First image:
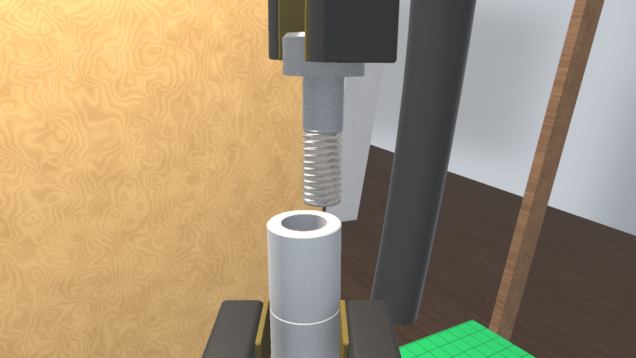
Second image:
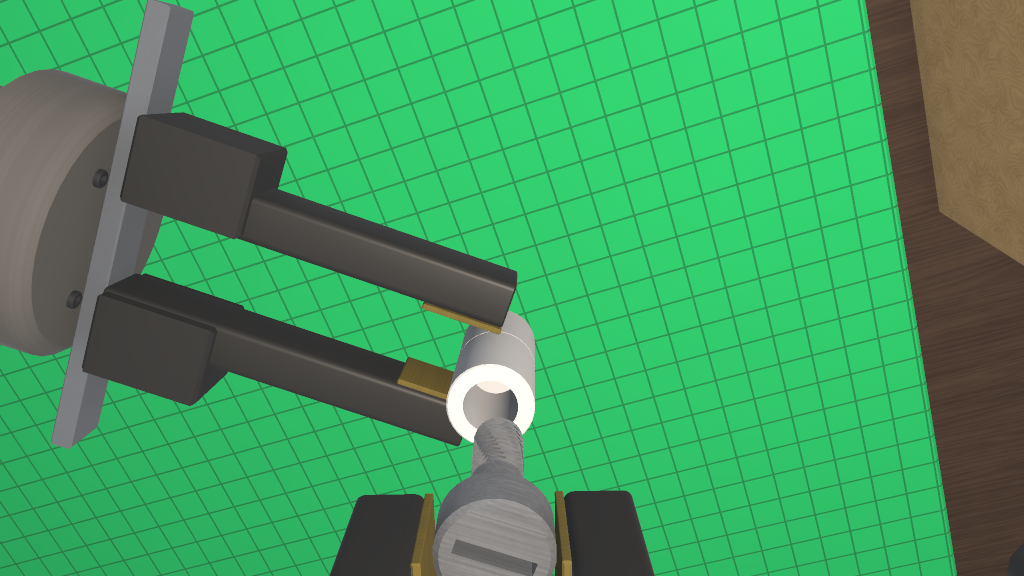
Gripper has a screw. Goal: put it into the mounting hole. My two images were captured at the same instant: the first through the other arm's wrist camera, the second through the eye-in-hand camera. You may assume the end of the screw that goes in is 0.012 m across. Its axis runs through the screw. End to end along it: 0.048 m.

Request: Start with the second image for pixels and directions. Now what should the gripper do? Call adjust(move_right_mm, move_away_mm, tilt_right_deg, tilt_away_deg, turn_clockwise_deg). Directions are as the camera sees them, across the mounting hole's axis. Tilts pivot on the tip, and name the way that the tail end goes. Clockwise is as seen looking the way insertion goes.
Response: adjust(-2.9, -5.9, -2, -1, 0)
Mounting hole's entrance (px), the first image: (304, 222)
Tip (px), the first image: (321, 201)
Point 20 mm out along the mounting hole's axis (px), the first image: (303, 155)
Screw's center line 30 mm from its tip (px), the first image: (323, 99)
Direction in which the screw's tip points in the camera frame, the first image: [-0.01, 0.97, 0.25]
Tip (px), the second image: (498, 439)
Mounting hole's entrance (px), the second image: (490, 406)
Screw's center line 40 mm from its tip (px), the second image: (495, 533)
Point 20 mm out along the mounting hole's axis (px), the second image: (485, 442)
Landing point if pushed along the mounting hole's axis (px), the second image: (499, 430)
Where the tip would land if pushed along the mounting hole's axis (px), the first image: (321, 217)

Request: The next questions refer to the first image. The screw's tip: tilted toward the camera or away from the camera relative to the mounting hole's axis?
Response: Toward

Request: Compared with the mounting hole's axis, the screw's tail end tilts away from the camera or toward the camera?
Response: Away
